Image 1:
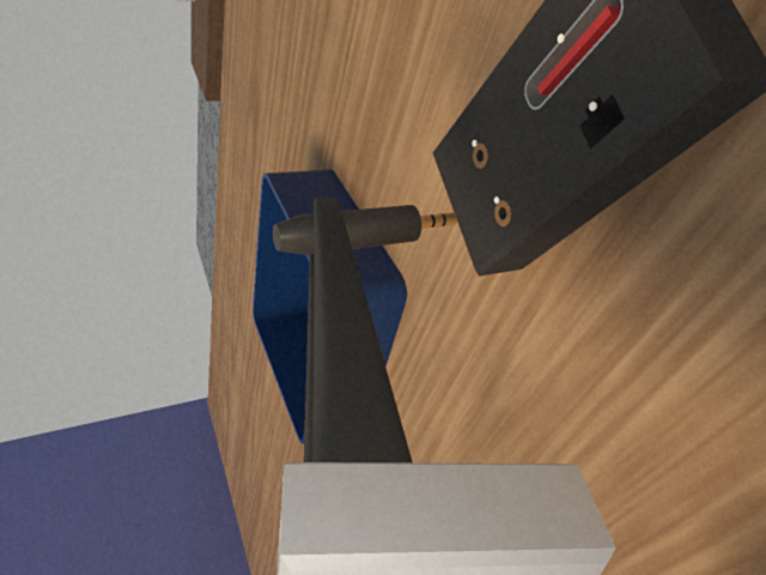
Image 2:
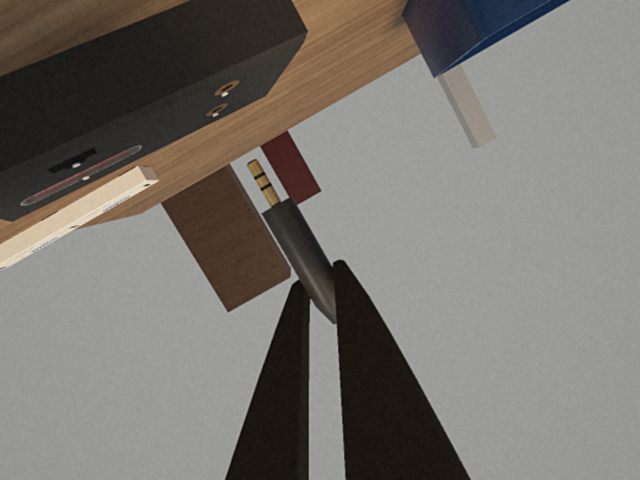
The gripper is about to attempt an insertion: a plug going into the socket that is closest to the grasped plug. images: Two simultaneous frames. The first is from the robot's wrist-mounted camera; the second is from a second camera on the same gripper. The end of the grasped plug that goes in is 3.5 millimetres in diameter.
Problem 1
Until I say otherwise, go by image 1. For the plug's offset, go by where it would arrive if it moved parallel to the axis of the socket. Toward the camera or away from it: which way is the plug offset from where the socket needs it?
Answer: Toward
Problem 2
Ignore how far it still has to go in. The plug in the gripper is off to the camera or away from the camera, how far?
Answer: To the camera, 5.8 mm.
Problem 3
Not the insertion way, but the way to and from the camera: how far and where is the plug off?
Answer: 5.8 mm too close to the camera
